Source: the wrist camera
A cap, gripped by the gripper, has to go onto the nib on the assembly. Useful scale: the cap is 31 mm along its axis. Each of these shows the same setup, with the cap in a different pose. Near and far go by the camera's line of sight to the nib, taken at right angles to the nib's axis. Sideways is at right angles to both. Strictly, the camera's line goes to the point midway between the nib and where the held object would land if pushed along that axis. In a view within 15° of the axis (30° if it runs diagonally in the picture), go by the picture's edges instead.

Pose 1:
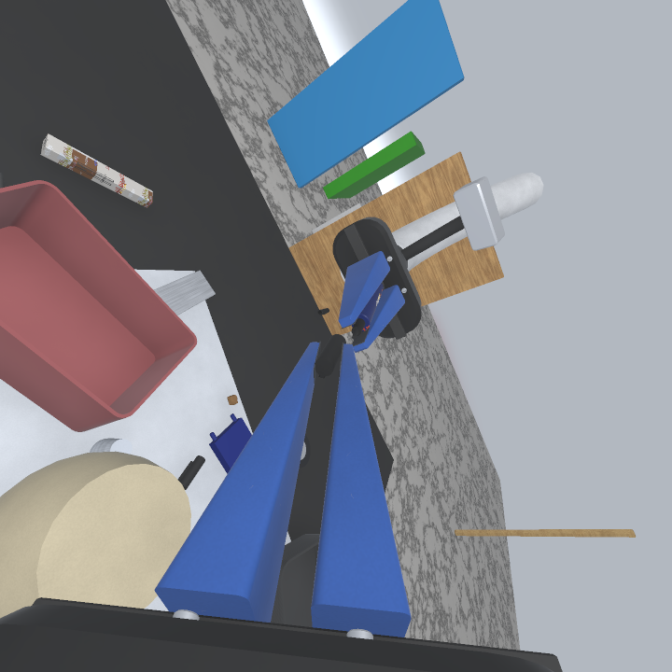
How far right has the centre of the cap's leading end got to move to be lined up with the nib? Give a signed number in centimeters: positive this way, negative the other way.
0.74

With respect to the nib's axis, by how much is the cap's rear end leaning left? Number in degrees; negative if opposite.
0.0
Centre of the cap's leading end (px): (337, 341)
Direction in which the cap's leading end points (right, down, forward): [0.23, -0.40, 0.88]
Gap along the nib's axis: 1.12 cm

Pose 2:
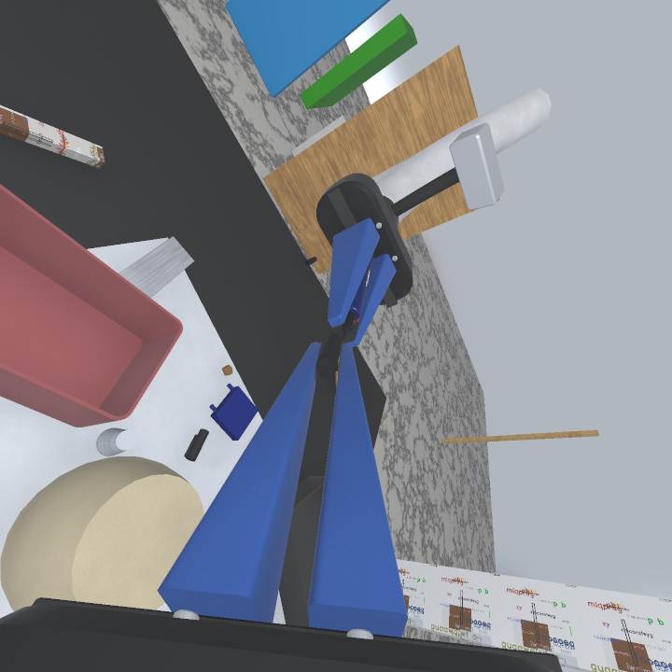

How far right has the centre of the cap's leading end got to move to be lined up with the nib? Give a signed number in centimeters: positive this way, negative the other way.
0.43
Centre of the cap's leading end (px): (335, 341)
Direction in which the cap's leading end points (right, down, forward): [0.16, -0.39, 0.91]
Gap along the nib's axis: 0.53 cm

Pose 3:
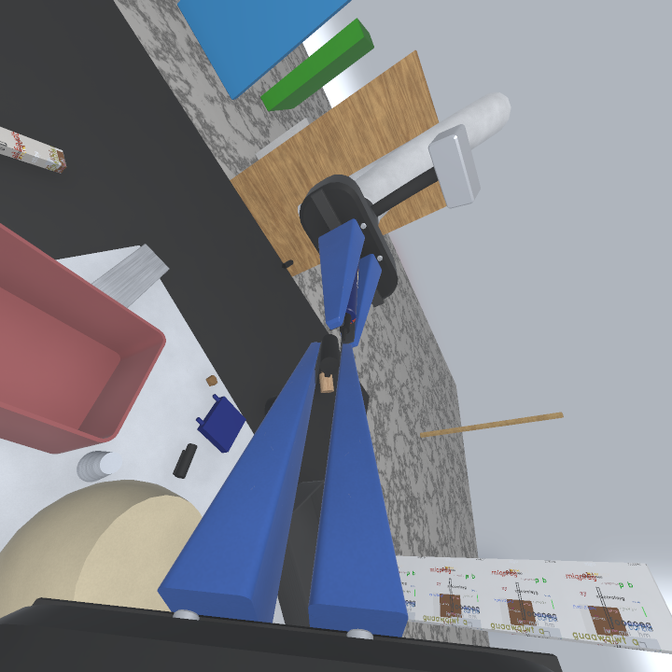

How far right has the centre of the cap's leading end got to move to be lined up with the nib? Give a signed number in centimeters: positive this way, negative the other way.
0.80

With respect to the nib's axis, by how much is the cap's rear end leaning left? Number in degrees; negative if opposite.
-3.9
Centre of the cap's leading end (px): (330, 341)
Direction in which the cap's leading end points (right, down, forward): [-0.02, -0.37, 0.93]
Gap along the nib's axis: 0.31 cm

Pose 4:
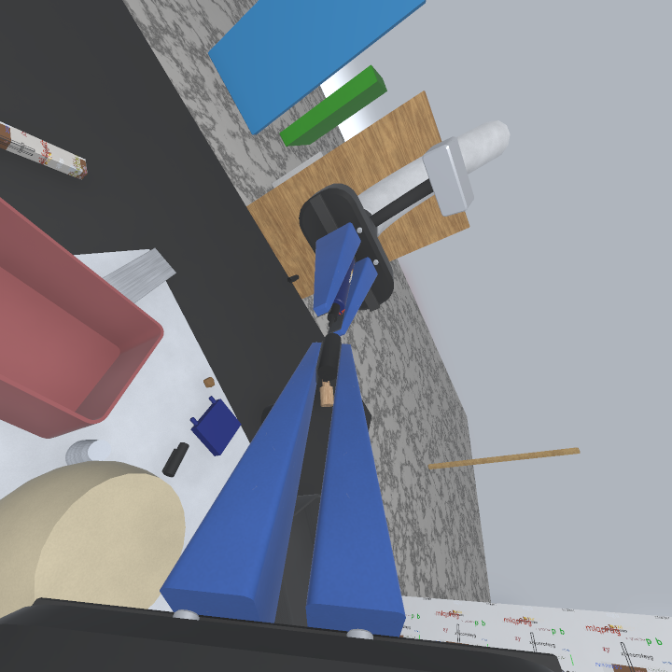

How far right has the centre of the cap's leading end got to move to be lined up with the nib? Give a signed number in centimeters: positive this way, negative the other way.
-0.37

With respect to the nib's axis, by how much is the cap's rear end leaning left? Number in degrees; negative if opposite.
-2.3
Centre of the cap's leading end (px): (332, 339)
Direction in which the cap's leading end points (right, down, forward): [0.08, -0.53, 0.85]
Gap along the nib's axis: 0.95 cm

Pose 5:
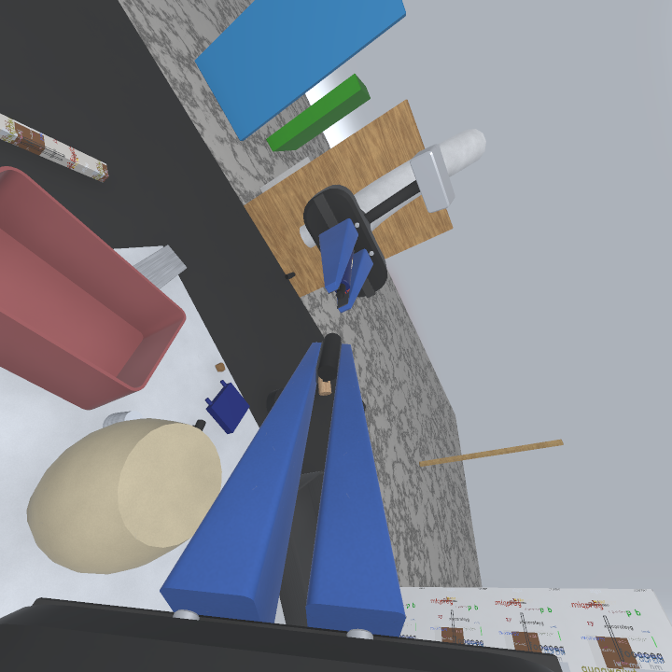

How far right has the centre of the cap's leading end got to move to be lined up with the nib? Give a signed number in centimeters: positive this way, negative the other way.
0.00

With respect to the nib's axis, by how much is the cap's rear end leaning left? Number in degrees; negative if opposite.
0.0
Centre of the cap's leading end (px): (332, 339)
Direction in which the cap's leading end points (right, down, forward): [0.08, -0.53, 0.85]
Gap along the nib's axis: 5.38 cm

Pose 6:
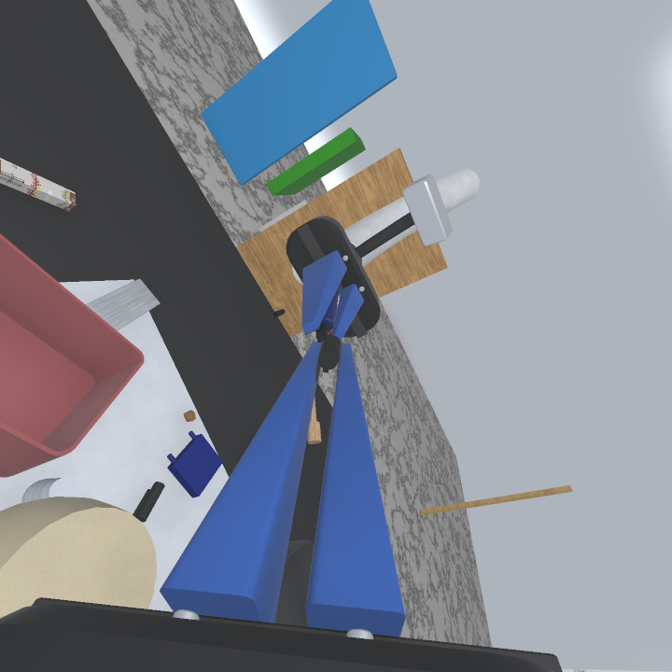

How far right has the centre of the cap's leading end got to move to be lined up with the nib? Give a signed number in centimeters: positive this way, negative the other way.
-0.80
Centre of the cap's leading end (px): (332, 343)
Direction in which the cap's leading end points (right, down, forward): [0.06, -0.24, 0.97]
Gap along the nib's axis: 0.11 cm

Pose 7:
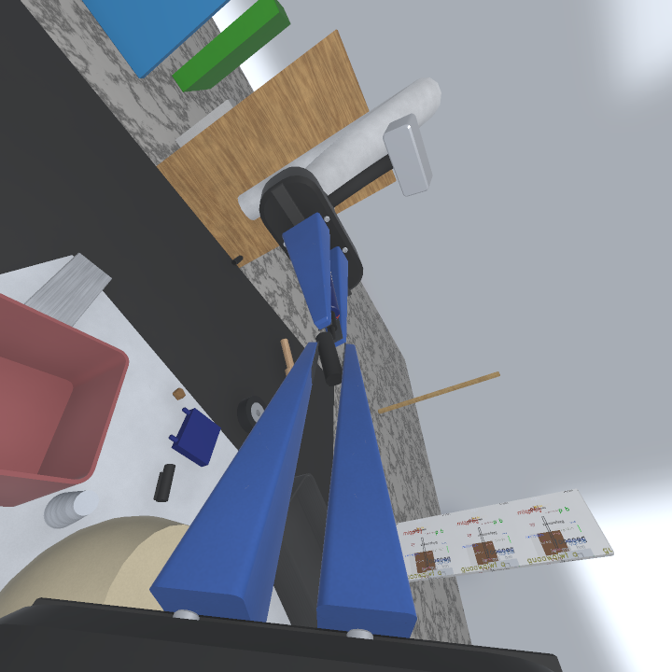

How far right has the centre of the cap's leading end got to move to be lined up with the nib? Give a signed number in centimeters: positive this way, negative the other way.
0.58

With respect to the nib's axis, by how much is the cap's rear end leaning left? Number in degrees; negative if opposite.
-4.8
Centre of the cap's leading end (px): (323, 337)
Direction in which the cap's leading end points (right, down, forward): [-0.21, -0.69, 0.69]
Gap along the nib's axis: 0.28 cm

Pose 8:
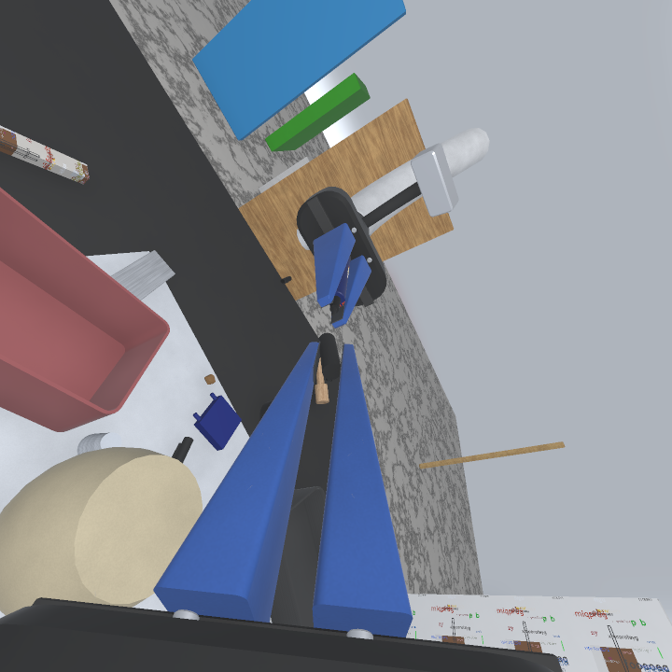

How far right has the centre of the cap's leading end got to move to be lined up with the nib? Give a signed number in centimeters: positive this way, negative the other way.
0.10

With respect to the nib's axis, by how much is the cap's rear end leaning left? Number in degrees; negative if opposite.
-10.4
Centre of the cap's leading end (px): (326, 340)
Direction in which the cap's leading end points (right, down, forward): [-0.11, -0.50, 0.86]
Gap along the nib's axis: 2.87 cm
